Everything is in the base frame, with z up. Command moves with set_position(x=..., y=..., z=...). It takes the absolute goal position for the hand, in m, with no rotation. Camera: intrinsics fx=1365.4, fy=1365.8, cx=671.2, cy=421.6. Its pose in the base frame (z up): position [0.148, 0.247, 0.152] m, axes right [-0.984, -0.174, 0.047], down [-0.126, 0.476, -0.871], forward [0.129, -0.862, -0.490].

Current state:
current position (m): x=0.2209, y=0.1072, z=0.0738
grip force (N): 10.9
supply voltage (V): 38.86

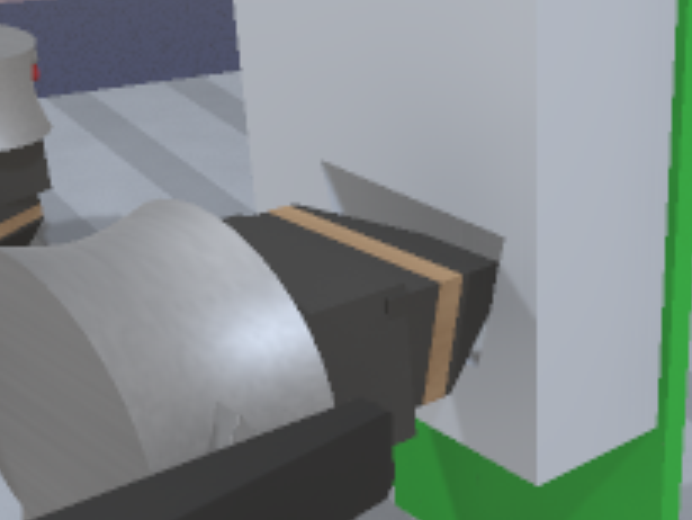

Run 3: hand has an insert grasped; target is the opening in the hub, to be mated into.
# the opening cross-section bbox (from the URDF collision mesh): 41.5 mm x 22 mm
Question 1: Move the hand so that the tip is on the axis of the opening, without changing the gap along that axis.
set_position(x=0.2311, y=0.1008, z=0.0708)

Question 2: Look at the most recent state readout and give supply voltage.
38.86 V
